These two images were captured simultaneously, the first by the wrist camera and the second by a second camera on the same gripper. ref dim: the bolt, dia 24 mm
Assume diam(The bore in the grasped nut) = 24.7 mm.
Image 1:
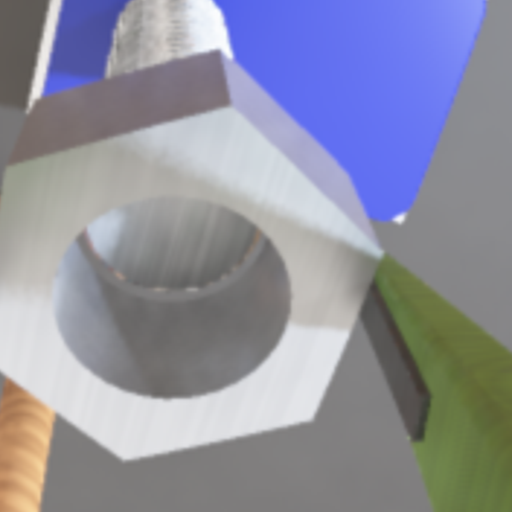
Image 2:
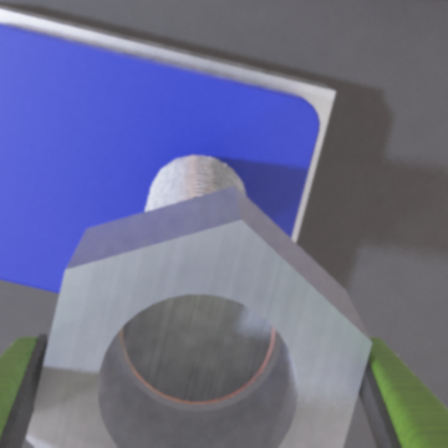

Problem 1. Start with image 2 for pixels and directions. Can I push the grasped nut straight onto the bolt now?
Yes. It's lined up and straight, so push it straight on.
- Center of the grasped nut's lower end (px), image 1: (171, 216)
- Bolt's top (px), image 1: (172, 214)
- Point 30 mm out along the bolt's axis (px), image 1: (173, 356)
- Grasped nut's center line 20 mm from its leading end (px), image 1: (172, 303)
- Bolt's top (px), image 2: (197, 331)
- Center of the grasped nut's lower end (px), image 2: (198, 330)
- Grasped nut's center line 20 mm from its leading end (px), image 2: (197, 389)
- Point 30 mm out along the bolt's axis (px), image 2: (196, 428)
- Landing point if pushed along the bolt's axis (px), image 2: (198, 330)
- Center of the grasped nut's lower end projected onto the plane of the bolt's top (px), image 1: (171, 215)
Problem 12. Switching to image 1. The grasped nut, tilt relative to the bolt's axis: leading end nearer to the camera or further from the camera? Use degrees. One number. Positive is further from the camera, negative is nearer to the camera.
-0.1
